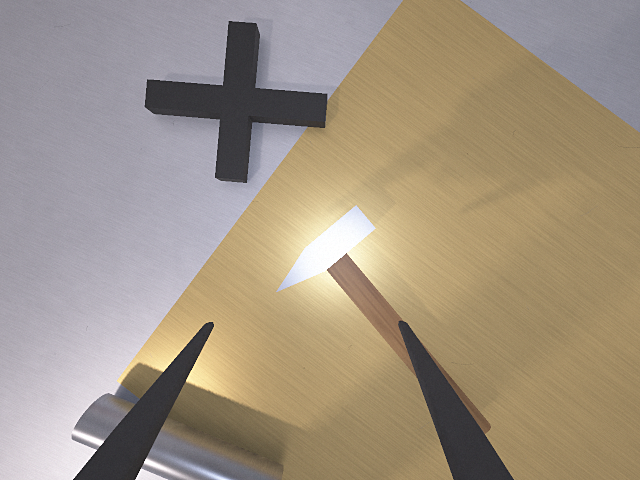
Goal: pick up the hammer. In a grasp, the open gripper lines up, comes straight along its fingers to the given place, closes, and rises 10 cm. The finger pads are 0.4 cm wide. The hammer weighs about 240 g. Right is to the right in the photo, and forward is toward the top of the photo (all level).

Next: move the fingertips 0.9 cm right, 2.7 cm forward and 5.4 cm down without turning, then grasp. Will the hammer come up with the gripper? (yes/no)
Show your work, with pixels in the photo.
Open fingertips: [258, 261] and [388, 260]
Their height above the table: 1.2 cm
Way in: clear.
The fingers overlap it by 1.1 cm from their tips.
They meet a corner or a slope.
That's too steep for friction to hold.
Answer: no

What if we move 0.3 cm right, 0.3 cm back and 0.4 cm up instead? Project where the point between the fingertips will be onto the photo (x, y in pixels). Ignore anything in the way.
[311, 333]

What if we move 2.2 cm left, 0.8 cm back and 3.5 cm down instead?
[275, 318]

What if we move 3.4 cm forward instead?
[305, 257]

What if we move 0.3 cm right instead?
[311, 323]
